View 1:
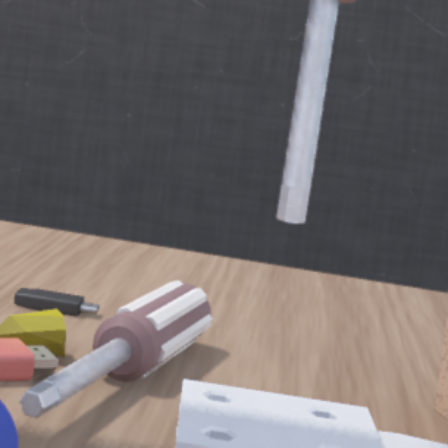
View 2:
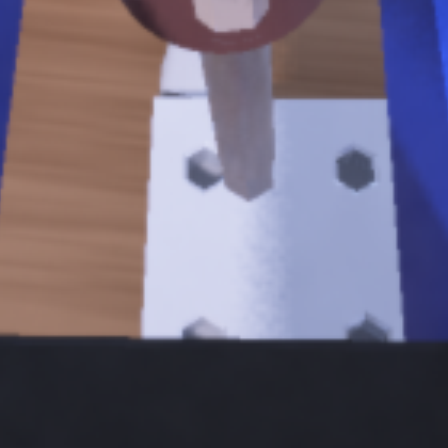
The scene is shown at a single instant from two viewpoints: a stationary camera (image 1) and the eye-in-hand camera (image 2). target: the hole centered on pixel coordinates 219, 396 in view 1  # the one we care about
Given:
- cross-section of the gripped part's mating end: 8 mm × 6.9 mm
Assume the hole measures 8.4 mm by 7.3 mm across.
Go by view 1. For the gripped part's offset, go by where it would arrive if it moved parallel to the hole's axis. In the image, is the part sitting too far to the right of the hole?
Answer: Yes
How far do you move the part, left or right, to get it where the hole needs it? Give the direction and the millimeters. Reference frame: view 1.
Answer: 13.5 mm left
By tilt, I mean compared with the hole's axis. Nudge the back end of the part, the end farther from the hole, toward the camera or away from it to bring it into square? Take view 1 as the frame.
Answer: Toward the camera
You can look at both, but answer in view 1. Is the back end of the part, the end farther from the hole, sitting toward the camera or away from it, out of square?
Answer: Away from it
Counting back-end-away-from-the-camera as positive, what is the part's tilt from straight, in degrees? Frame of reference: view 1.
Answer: 4 degrees
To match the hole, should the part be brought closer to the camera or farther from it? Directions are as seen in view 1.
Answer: Farther
